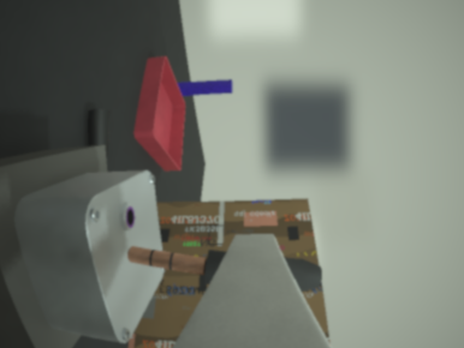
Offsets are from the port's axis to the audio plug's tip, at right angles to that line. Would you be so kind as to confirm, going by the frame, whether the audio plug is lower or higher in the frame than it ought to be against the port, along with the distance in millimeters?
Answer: Lower, 14.2 mm

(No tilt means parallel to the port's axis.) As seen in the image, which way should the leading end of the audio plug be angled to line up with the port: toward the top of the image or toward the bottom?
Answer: bottom

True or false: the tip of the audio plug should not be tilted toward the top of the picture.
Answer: True

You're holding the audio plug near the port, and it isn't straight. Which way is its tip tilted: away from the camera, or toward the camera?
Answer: toward

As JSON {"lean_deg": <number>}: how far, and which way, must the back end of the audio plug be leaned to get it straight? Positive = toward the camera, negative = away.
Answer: {"lean_deg": 4}

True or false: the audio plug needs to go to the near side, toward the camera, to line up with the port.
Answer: False

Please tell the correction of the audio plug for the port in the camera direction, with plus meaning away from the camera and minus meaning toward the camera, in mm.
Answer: +6.5 mm

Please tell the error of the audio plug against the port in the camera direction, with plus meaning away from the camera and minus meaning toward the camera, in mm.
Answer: -6.5 mm
